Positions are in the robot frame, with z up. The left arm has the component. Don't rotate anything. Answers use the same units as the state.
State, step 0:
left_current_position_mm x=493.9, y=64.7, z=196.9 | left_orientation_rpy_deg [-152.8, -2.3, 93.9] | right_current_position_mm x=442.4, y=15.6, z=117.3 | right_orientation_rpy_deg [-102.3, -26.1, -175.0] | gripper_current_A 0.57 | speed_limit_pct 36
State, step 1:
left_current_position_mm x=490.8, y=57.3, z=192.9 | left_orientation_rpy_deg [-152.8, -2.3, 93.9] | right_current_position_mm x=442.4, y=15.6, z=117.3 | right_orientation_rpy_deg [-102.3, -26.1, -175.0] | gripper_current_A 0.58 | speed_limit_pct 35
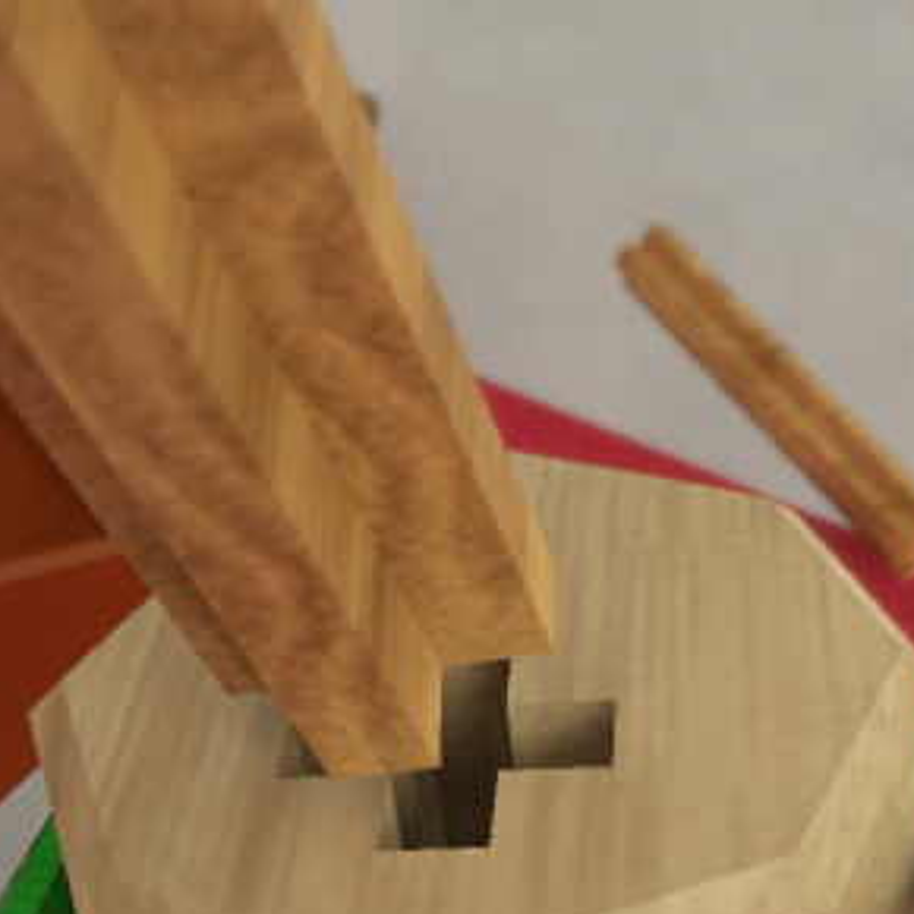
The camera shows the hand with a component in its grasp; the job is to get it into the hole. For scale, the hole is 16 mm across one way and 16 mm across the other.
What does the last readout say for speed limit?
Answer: 35%
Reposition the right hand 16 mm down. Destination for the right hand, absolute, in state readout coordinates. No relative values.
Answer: x=442.4, y=15.6, z=101.3
